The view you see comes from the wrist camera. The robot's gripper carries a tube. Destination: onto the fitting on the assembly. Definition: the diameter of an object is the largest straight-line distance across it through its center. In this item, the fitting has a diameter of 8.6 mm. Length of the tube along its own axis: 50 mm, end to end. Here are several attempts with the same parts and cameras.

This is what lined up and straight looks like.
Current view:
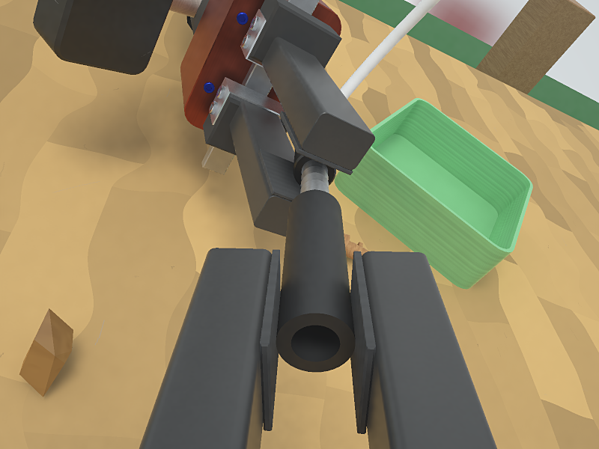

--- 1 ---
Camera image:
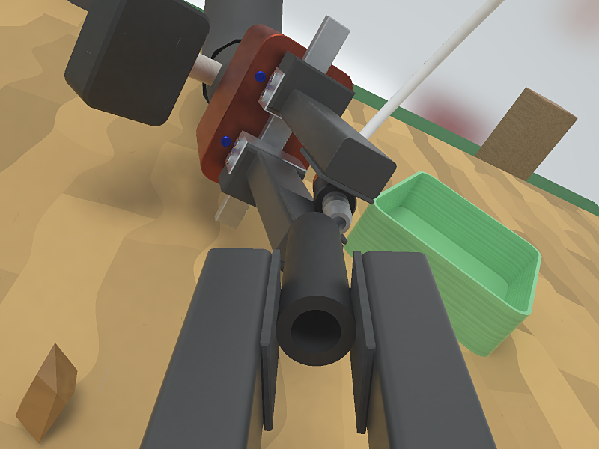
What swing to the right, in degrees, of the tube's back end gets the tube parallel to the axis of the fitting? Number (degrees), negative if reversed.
0
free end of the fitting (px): (338, 223)
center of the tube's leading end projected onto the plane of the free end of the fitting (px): (313, 231)
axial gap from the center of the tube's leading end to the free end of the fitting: 3.8 mm

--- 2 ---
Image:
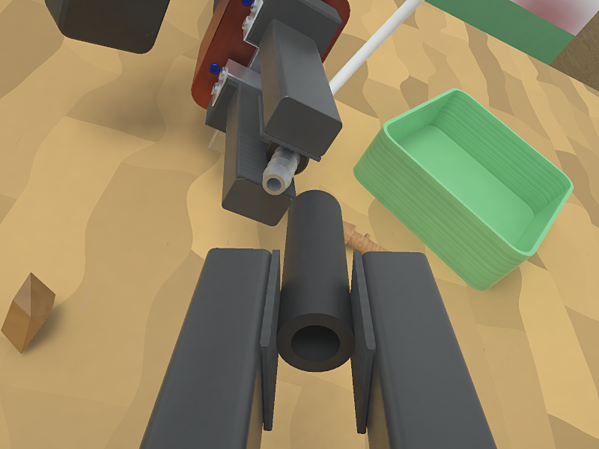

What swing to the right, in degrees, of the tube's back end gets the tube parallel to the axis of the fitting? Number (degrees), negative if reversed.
-7
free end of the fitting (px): (273, 184)
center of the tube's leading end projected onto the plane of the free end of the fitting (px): (318, 201)
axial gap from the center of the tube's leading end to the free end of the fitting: 6.8 mm

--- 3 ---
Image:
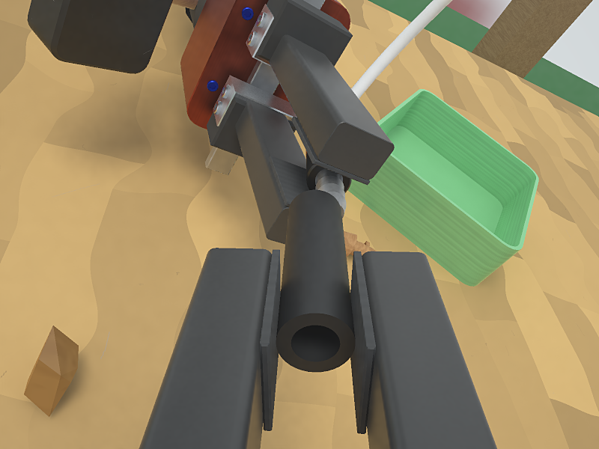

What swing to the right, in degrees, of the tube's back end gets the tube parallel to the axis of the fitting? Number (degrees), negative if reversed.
+1
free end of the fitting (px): (332, 213)
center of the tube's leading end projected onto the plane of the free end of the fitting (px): (314, 212)
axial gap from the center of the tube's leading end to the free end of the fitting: 0.4 mm

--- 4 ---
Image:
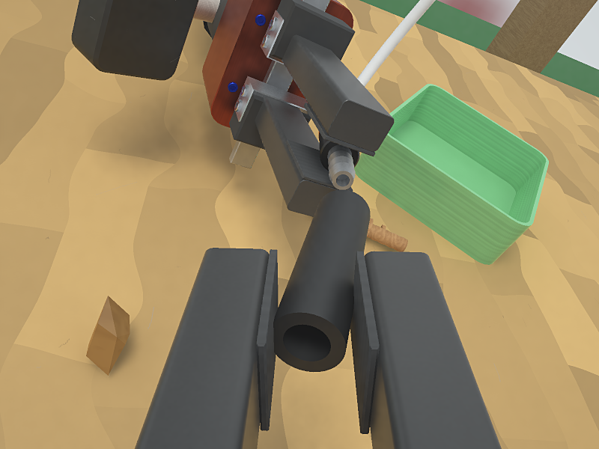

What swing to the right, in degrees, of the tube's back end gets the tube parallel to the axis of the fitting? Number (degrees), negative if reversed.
+11
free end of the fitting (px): (342, 180)
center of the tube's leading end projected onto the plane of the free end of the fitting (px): (339, 176)
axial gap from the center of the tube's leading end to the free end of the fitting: 24.1 mm

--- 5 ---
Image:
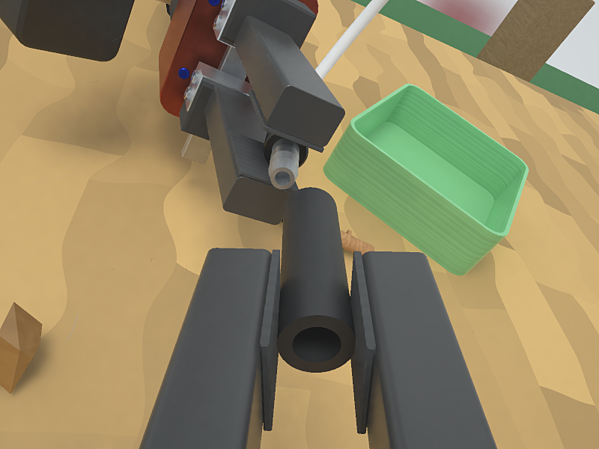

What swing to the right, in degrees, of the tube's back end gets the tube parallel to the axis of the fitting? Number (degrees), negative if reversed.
-1
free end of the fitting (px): (282, 178)
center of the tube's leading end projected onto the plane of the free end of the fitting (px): (310, 202)
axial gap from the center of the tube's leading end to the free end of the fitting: 4.6 mm

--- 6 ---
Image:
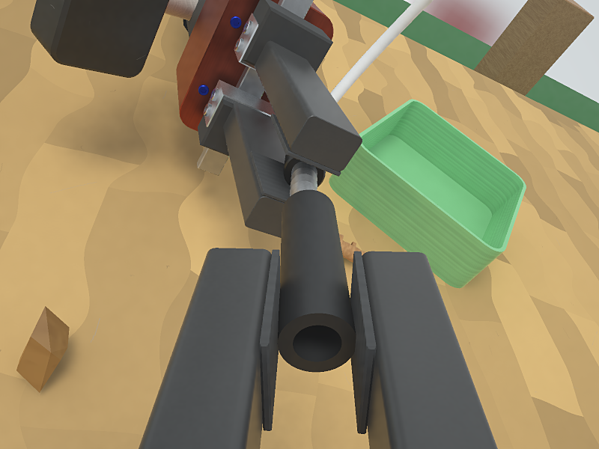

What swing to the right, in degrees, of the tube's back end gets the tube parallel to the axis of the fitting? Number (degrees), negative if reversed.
-2
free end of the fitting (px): (303, 200)
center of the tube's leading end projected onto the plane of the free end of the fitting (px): (308, 194)
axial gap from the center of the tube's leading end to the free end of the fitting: 11.4 mm

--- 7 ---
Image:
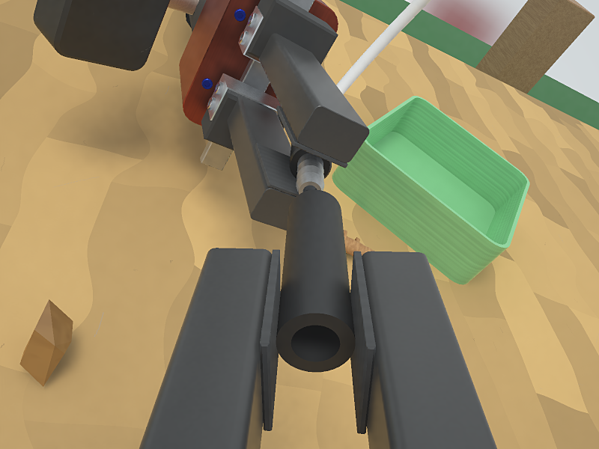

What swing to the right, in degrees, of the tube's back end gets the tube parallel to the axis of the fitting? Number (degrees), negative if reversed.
0
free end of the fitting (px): (310, 191)
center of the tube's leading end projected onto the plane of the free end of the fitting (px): (314, 194)
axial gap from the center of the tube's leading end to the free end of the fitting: 11.4 mm
